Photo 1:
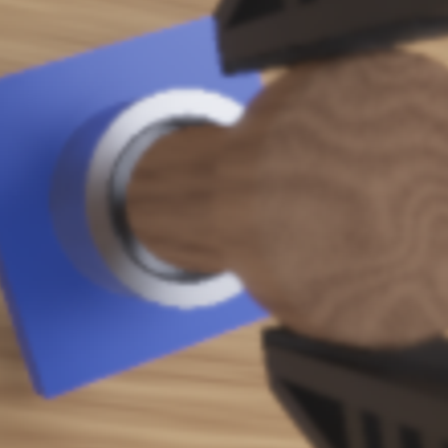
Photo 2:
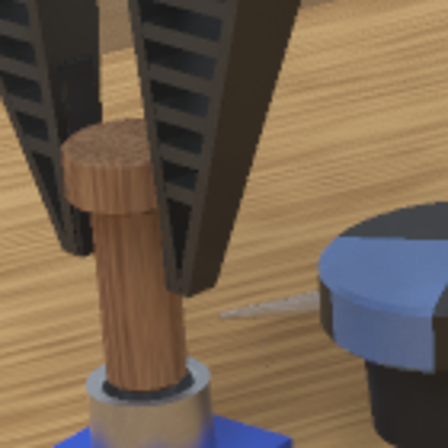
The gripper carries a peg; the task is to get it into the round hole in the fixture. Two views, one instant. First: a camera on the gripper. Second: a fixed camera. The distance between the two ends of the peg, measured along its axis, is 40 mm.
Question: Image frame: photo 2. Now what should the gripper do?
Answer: It's lined up and straight, so push it straight in.
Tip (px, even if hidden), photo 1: (189, 198)
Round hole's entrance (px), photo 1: (189, 198)
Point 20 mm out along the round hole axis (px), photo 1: (276, 198)
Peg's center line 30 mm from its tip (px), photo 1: (331, 198)
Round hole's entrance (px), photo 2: (147, 379)
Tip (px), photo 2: (147, 378)
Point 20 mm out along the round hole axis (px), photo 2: (137, 263)
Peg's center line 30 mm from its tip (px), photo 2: (132, 202)
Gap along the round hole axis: 0.2 mm
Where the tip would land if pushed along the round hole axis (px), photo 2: (147, 379)
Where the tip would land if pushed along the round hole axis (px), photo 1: (189, 198)
